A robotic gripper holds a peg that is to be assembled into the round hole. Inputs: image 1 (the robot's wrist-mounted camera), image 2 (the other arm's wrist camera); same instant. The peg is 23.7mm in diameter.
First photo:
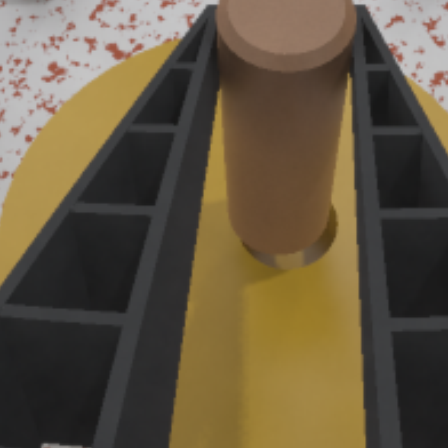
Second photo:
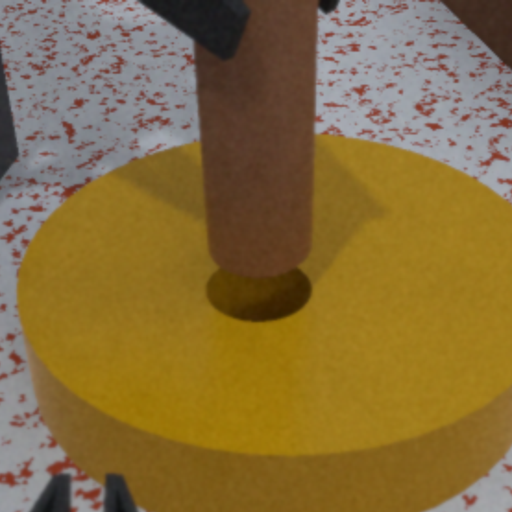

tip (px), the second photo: [260, 250]
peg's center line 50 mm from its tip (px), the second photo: [255, 44]
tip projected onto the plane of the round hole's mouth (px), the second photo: [259, 282]
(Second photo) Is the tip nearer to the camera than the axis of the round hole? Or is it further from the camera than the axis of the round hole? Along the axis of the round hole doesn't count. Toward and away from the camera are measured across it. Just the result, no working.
further
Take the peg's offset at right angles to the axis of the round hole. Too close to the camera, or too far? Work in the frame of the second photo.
Too far.
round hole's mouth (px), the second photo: [258, 288]
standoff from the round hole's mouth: 9 mm
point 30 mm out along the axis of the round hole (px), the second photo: [259, 175]
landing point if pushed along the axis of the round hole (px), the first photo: [279, 228]
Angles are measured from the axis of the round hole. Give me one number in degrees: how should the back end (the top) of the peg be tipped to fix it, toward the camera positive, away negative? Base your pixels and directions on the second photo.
-3°
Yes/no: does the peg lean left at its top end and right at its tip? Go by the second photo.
yes
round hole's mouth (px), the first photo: [287, 223]
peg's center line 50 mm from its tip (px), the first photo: [282, 97]
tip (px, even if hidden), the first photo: [278, 213]
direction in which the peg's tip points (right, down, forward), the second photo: [0.09, 0.68, 0.73]
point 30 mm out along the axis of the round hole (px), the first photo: [282, 166]
